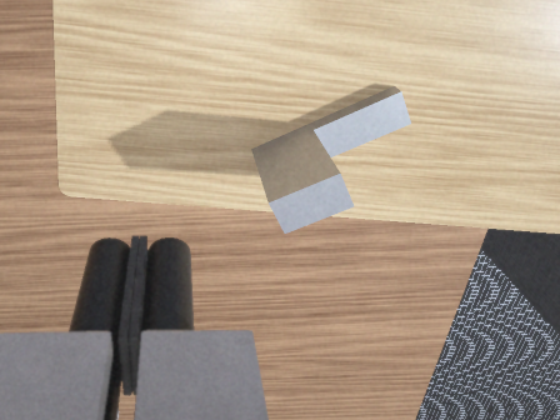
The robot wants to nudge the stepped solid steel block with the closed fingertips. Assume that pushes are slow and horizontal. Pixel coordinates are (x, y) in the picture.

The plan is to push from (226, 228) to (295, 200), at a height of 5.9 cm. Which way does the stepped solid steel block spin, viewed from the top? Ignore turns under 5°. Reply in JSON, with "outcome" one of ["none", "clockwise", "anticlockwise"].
{"outcome": "none"}
